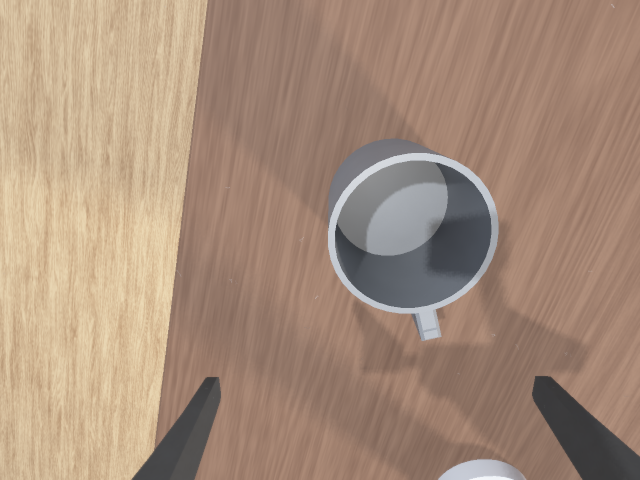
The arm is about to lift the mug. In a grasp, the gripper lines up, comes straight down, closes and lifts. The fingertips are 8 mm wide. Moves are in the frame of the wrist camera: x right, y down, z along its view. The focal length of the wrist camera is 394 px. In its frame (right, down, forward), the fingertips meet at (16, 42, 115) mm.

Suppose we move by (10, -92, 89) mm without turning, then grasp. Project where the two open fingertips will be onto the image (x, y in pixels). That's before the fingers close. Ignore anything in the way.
(283, 145) and (460, 141)

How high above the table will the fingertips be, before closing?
64 mm

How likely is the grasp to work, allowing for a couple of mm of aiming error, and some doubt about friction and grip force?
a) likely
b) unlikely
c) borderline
b
